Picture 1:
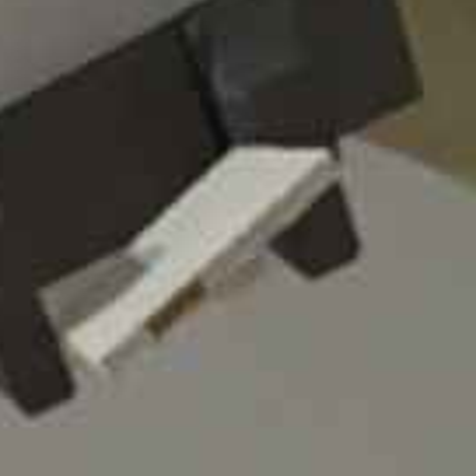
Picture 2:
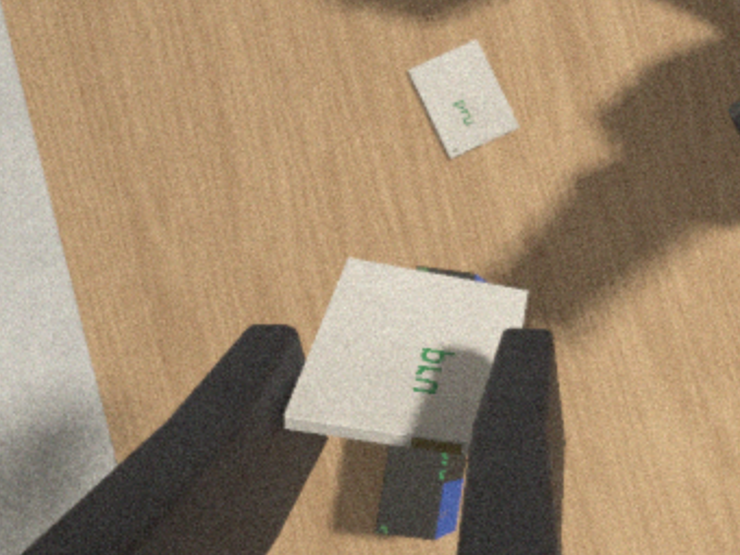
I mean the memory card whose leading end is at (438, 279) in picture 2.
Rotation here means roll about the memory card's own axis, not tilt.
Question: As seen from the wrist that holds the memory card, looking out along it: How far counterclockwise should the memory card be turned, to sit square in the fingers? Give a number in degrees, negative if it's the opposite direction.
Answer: 16
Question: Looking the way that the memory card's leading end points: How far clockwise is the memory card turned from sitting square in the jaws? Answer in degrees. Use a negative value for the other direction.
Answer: 16
